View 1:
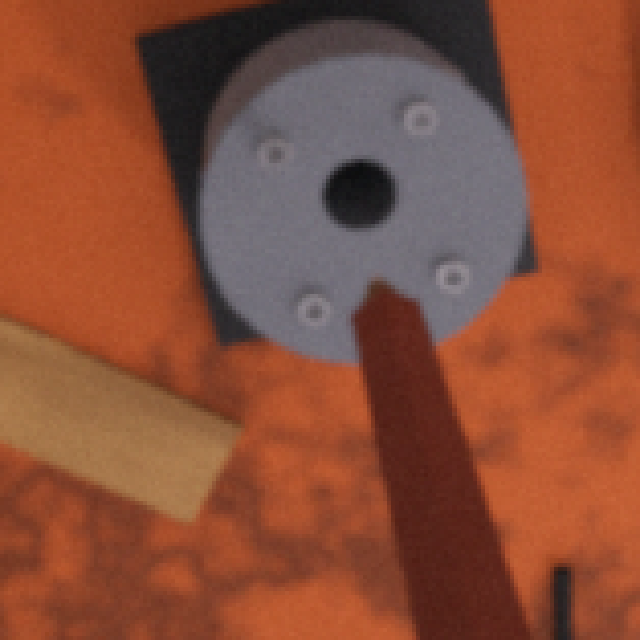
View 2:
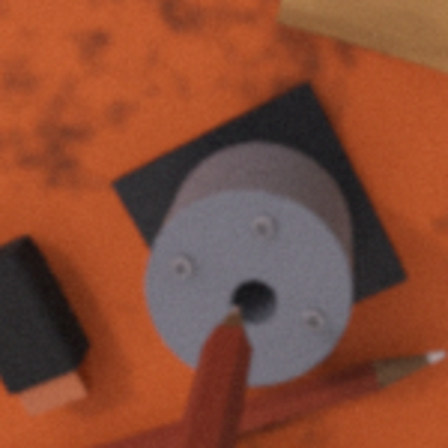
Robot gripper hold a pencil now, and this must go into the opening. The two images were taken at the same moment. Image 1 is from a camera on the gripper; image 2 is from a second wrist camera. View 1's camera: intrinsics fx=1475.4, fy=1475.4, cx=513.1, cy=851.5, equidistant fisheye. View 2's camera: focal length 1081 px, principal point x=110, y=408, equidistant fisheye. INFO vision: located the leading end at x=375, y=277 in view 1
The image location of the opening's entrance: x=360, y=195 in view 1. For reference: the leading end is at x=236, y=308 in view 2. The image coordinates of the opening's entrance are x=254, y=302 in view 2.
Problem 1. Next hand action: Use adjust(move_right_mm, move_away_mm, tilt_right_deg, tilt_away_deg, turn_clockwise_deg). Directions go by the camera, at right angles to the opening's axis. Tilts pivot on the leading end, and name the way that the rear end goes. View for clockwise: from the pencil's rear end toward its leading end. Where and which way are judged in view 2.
adjust(3.5, 6.1, 0, 1, 0)
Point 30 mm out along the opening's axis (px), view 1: x=379, y=247
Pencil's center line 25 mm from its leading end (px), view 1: x=392, y=339
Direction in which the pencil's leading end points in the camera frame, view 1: [-0.16, -0.63, 0.76]
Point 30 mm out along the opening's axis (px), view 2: x=243, y=357
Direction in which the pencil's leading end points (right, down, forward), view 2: [0.19, -0.44, 0.88]
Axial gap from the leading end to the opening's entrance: 20 mm
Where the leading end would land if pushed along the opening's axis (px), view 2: x=244, y=274
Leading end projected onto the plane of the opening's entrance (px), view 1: x=363, y=240

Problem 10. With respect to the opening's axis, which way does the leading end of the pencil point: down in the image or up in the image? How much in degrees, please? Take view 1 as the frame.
1.0° up

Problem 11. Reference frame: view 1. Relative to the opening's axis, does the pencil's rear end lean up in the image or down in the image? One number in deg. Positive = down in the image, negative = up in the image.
1.0
